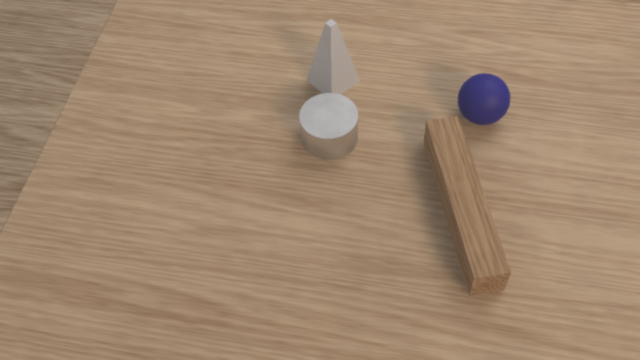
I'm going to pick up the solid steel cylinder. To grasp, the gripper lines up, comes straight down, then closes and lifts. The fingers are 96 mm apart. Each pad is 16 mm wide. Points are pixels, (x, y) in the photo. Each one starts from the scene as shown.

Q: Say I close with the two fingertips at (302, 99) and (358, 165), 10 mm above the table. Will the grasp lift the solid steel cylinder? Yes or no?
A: Yes

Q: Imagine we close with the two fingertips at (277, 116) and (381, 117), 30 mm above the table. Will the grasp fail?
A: No

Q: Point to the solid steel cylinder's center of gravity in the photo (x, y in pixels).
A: (329, 126)
